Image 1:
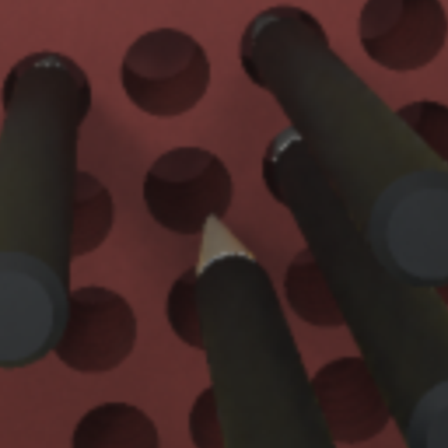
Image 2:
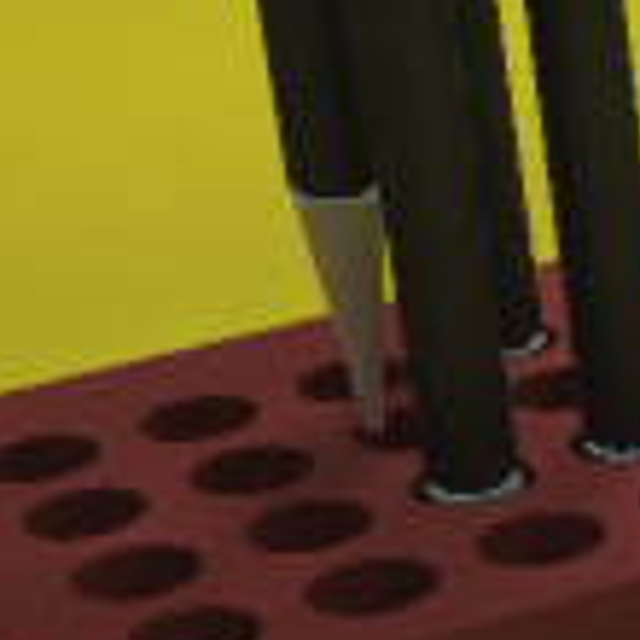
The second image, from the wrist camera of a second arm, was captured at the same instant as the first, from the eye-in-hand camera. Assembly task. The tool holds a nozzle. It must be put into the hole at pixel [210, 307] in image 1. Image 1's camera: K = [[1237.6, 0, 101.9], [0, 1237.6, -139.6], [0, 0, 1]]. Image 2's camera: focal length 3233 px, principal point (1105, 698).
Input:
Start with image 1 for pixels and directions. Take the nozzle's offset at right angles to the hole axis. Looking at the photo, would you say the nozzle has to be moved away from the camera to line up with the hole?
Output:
Yes

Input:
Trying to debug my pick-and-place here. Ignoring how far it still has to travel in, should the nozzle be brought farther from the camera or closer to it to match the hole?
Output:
Farther

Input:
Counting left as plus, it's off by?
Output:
-3 mm

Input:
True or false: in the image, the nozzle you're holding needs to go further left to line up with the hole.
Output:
True

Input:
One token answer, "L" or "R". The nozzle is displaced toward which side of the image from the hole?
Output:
R
